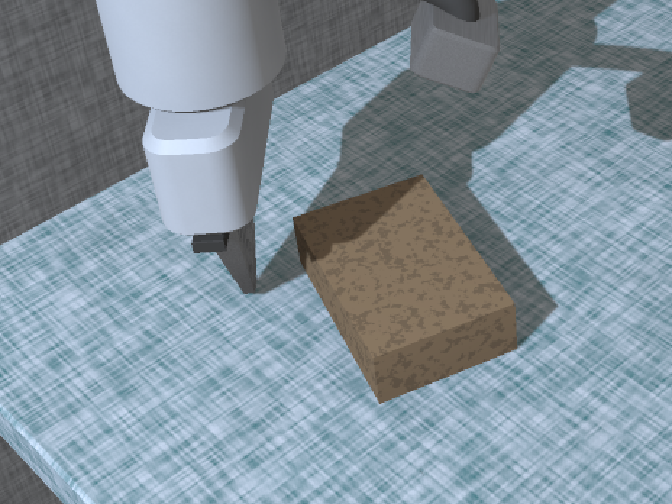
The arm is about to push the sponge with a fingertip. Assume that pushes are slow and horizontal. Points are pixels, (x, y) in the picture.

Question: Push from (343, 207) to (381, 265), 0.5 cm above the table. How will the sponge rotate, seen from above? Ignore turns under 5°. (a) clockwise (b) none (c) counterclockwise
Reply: b

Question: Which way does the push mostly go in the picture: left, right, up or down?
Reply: down
